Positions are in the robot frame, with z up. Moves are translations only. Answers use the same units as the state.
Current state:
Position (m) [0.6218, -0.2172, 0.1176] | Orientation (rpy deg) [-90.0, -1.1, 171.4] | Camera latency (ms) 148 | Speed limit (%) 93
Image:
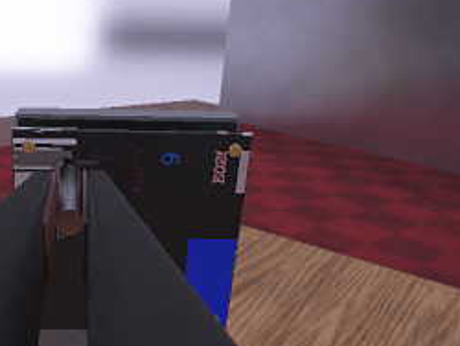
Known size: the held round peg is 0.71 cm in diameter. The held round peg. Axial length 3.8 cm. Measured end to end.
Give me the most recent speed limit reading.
93%

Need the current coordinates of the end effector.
[0.6218, -0.2172, 0.1176]

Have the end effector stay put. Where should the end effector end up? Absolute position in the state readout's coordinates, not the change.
[0.6218, -0.2172, 0.1176]
